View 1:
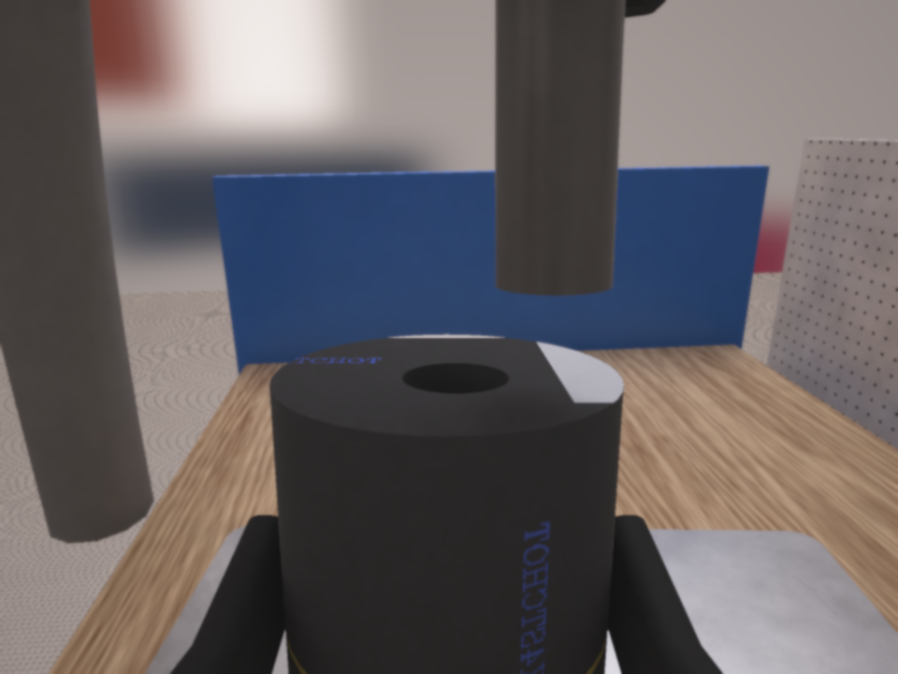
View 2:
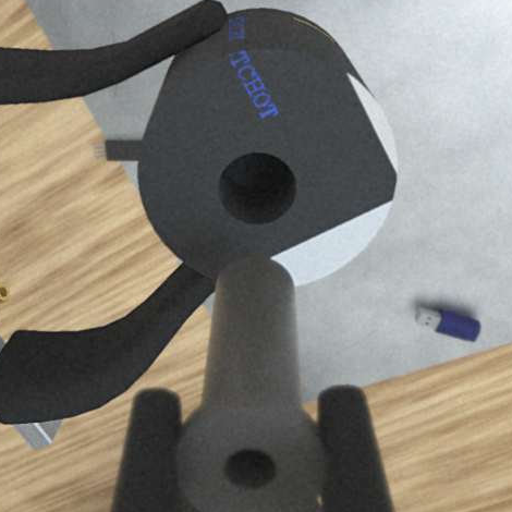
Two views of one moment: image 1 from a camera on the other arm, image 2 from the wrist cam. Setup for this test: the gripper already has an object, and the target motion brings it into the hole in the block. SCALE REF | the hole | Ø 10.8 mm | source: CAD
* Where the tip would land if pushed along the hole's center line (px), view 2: (253, 253)
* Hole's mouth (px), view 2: (257, 189)
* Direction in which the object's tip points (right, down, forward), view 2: [0.05, -0.37, 0.93]
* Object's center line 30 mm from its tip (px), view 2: (250, 466)
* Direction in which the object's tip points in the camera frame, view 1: [0.02, 0.97, 0.25]
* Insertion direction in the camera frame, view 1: [0.00, 0.98, 0.22]
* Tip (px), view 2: (255, 290)
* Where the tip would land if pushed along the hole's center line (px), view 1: (549, 392)
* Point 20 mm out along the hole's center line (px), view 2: (262, 261)
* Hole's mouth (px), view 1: (455, 377)
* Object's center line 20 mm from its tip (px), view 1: (558, 39)
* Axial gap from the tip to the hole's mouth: 10 mm
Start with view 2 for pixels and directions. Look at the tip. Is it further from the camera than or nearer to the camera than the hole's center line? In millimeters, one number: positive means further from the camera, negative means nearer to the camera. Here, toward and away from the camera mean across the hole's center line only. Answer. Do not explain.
10
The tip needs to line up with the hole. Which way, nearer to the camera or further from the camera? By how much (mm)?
Nearer, 10 mm
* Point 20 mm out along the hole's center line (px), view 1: (456, 170)
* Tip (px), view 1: (553, 284)
